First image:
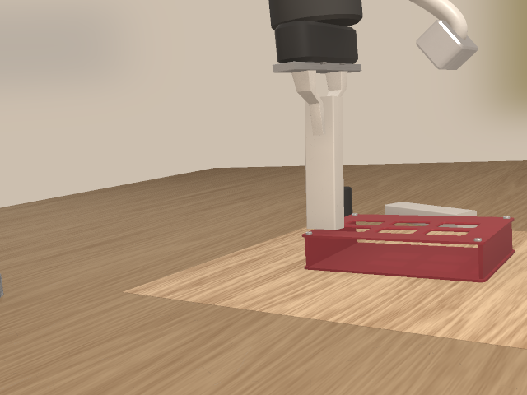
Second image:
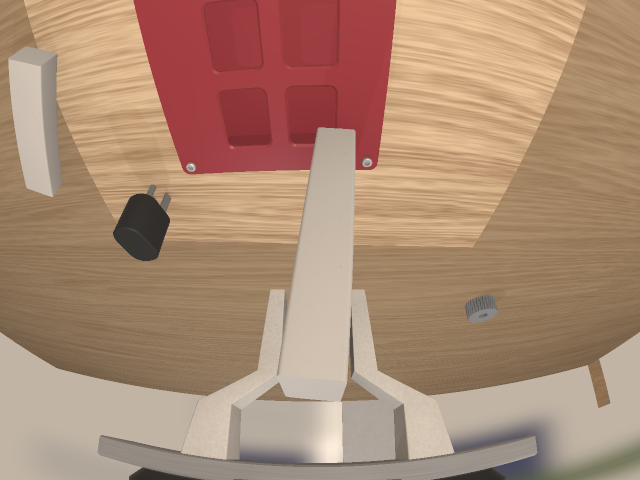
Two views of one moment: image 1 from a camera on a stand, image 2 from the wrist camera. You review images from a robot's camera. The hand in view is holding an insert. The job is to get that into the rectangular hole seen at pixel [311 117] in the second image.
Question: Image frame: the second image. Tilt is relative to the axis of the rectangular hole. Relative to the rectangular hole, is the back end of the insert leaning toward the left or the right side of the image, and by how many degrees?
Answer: Toward the left side, 5 degrees

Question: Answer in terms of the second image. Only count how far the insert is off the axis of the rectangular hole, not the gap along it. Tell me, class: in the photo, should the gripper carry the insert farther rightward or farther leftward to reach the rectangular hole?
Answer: It should carry it farther leftward.

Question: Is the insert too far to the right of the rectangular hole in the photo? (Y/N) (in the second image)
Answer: Y

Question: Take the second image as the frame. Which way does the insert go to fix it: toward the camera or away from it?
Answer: Toward the camera, 18 mm.

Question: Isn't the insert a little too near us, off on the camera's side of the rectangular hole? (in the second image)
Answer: No

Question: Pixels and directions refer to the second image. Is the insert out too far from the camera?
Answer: Yes
